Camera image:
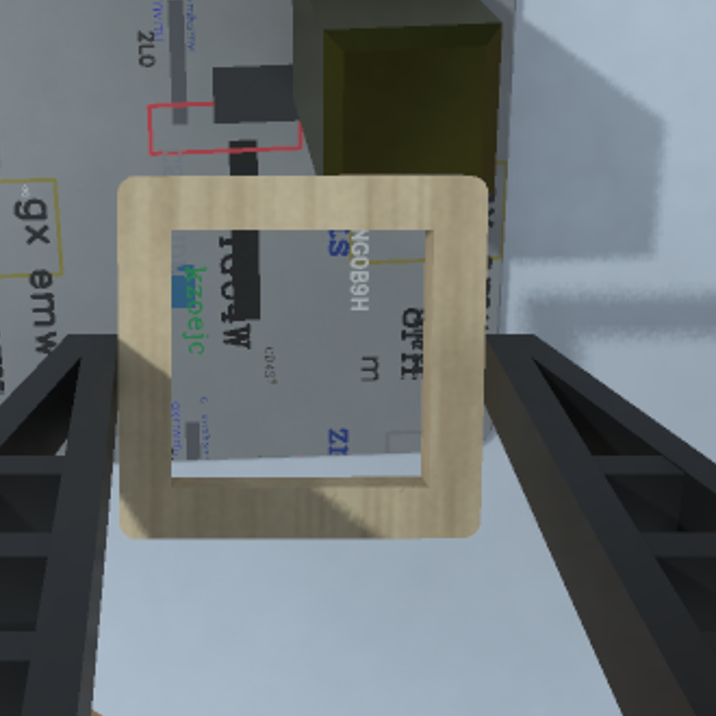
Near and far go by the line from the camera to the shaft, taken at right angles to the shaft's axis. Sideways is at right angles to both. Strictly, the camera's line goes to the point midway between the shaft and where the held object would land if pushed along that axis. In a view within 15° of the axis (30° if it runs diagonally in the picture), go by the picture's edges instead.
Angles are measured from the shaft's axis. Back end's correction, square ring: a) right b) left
b
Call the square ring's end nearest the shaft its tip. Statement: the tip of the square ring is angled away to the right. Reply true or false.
false
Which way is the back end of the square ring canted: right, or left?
It's canted right.
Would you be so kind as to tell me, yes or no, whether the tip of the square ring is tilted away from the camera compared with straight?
Yes
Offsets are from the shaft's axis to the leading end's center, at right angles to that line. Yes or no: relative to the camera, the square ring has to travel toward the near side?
Yes
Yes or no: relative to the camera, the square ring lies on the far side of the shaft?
Yes
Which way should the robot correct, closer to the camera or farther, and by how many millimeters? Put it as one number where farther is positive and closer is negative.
-5.7 mm
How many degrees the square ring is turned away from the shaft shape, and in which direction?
2° clockwise
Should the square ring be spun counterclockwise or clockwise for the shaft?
Counterclockwise
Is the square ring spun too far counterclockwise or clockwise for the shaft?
Clockwise
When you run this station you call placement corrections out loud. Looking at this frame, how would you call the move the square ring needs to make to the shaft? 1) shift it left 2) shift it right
2
